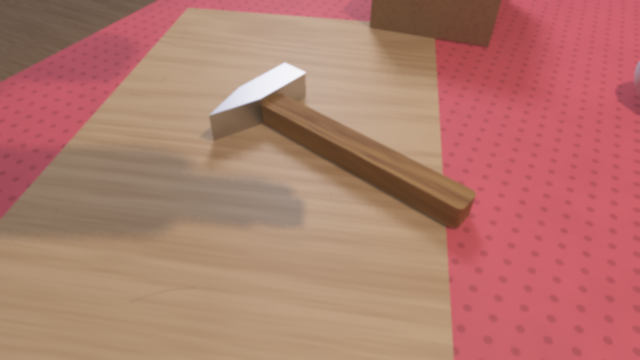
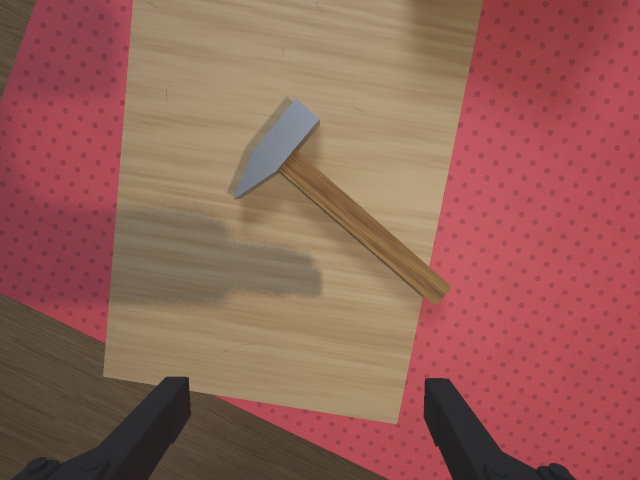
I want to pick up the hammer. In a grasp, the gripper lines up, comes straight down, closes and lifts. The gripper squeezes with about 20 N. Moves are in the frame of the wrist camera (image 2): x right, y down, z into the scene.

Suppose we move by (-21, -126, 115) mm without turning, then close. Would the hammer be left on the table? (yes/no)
no

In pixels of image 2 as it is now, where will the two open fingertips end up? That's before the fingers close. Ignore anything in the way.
(218, 157) and (349, 156)
